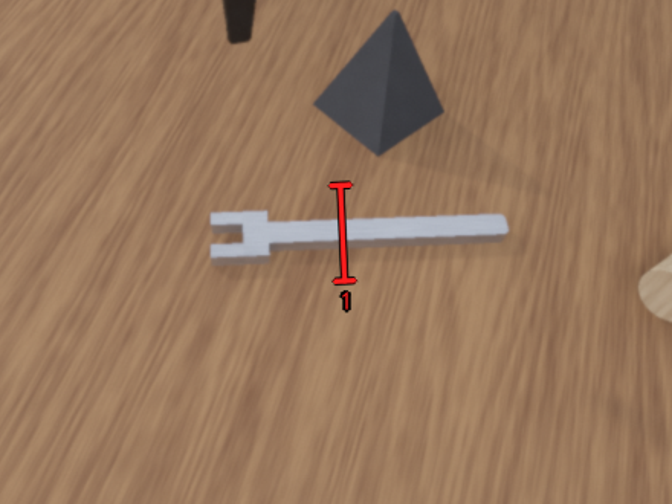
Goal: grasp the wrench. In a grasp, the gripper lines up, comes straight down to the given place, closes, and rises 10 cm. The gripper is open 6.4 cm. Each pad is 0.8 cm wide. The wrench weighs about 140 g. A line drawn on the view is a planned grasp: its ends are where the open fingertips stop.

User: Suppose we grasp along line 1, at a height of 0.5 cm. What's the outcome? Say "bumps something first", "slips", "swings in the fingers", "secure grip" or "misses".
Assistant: secure grip
